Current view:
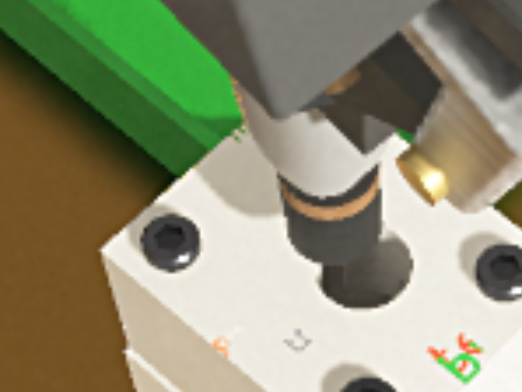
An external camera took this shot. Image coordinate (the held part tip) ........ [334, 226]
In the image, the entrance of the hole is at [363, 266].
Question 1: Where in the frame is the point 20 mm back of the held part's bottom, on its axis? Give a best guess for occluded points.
[324, 120]

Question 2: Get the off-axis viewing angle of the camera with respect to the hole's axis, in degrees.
29 degrees

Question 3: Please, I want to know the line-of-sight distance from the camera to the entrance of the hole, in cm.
21.9 cm

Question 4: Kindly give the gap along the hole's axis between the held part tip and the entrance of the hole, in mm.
6.9 mm

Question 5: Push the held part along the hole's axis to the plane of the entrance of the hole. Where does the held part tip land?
[337, 259]

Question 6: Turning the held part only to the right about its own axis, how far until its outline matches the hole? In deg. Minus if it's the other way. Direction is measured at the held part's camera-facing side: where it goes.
0

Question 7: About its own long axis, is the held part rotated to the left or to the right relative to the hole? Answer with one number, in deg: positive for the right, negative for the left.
0

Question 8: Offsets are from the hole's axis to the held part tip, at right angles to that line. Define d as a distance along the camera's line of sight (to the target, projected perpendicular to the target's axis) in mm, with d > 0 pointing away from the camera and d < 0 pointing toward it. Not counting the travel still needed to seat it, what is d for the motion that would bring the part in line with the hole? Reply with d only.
-1.1

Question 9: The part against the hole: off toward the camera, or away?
away

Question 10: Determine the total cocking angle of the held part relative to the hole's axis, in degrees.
0 degrees
